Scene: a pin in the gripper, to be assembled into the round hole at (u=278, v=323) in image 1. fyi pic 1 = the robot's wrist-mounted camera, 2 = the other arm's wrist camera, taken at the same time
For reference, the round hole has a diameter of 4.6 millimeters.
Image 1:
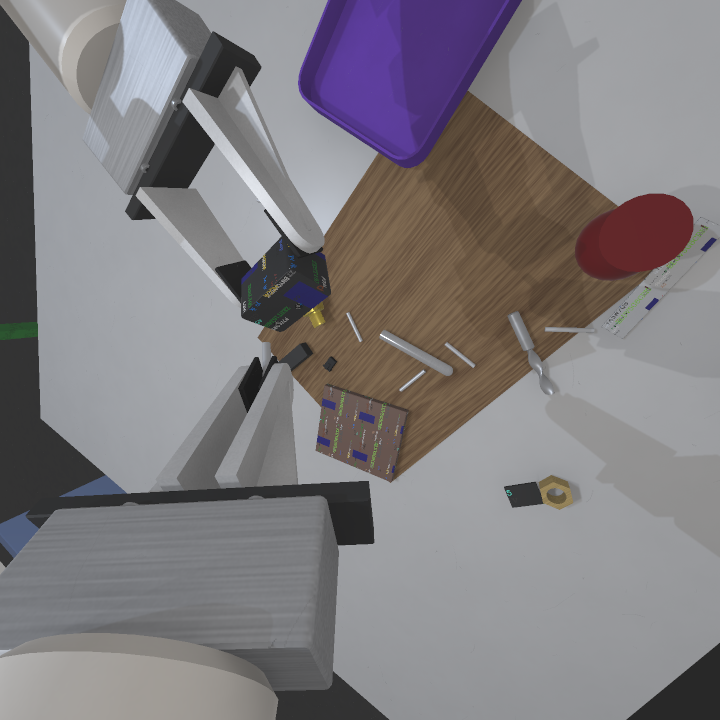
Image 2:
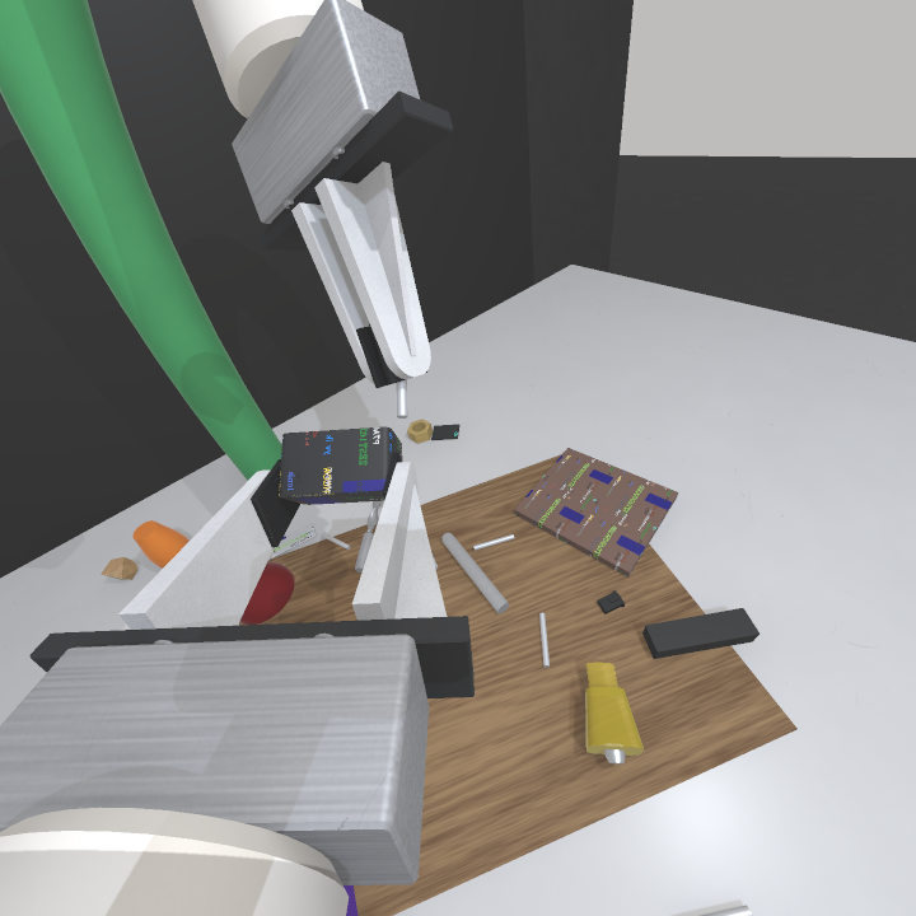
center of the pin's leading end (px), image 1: (266, 344)
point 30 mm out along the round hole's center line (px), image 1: (281, 376)
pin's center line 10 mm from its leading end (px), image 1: (266, 361)
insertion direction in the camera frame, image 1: [-0.17, -0.87, 0.46]
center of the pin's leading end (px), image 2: (402, 416)
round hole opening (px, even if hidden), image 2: (385, 441)
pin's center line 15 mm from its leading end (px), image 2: (401, 382)
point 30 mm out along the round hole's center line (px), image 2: (385, 373)
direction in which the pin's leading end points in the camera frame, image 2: [0.05, 0.97, -0.24]
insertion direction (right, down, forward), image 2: [0.05, 0.97, -0.24]
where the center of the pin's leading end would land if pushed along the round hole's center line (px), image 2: (402, 438)
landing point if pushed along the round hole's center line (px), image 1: (265, 329)

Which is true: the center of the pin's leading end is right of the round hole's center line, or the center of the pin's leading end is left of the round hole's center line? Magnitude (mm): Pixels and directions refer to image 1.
left, 6.3 mm

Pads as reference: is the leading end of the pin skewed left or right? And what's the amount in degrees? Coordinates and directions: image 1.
left, 7°

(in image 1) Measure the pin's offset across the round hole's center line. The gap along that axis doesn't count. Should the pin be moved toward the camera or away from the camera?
toward the camera

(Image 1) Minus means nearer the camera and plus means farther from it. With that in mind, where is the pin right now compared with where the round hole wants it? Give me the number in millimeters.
+4.7 mm

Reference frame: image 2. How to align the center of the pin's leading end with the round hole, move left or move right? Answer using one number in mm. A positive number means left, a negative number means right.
6.8

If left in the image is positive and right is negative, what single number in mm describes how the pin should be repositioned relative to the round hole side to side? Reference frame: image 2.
+6.8 mm
